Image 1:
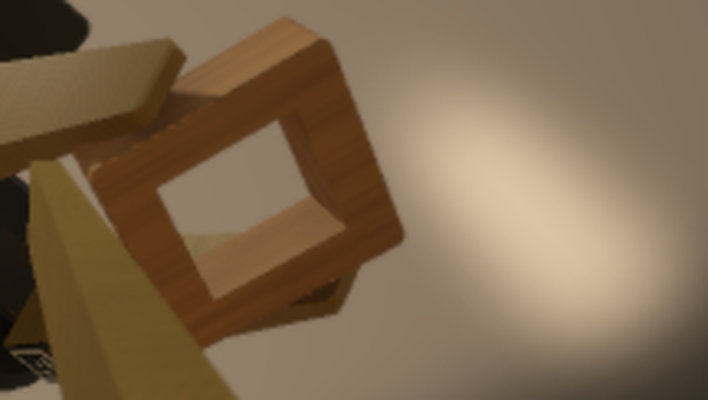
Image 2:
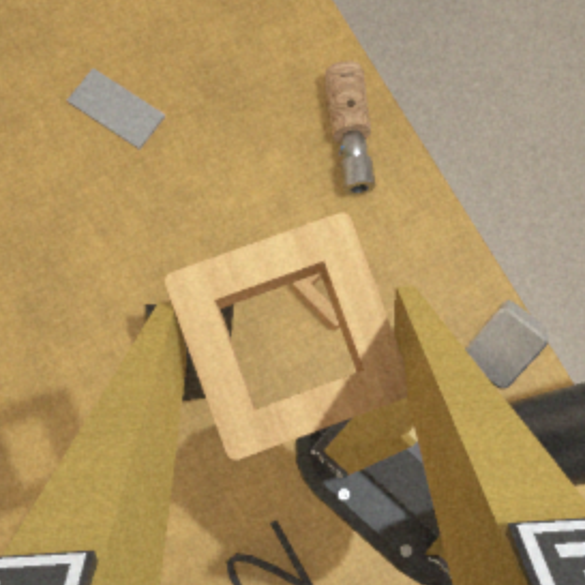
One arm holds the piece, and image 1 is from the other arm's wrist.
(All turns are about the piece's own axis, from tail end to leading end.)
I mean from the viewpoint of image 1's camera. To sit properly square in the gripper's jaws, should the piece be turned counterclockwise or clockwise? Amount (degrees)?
16 degrees counterclockwise

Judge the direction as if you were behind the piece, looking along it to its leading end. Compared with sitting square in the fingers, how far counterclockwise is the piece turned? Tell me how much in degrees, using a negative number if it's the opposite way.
+16

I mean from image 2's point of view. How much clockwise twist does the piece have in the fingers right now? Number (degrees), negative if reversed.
-16

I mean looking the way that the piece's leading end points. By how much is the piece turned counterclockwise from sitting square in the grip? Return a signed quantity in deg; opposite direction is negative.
+16
